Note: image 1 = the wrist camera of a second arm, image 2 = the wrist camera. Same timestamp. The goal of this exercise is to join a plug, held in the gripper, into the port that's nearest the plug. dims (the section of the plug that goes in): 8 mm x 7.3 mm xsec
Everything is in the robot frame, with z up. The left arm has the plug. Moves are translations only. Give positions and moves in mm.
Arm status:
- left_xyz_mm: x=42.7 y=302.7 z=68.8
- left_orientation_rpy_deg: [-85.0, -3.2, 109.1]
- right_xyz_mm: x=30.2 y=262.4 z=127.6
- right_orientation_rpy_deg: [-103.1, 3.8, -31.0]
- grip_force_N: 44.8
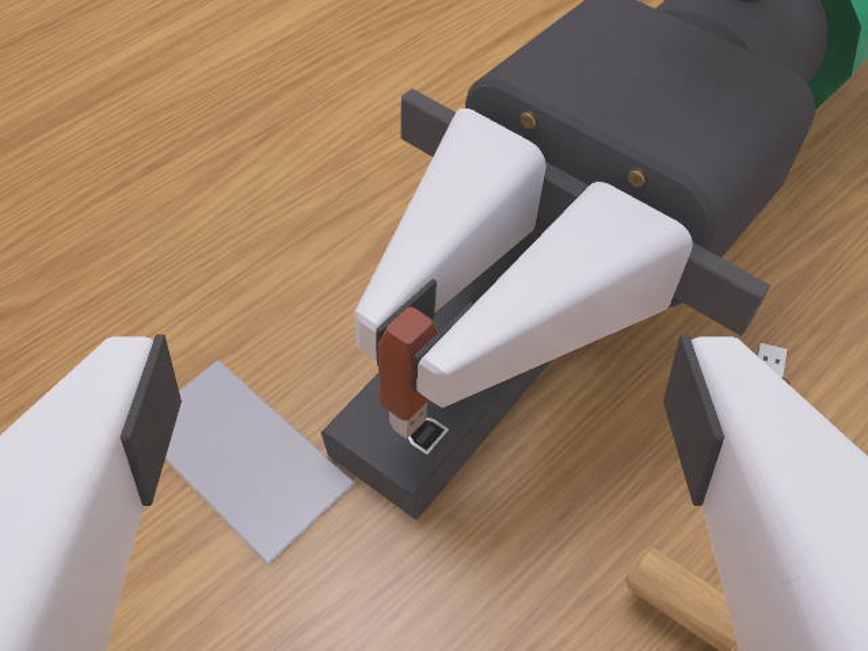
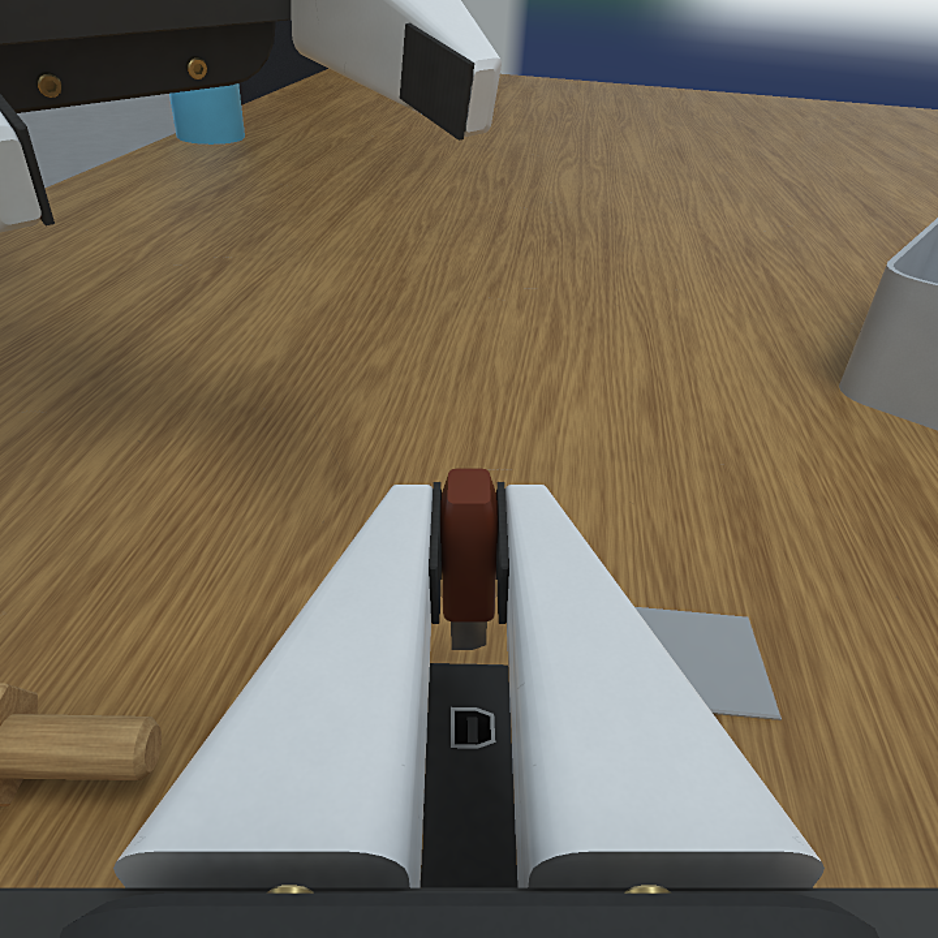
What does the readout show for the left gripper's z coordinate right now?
68.8
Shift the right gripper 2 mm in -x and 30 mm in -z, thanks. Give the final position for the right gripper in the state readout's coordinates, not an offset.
x=28.2 y=262.4 z=97.6
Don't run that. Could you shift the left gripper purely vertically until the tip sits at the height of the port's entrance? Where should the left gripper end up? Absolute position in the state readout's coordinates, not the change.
x=42.7 y=302.7 z=48.7
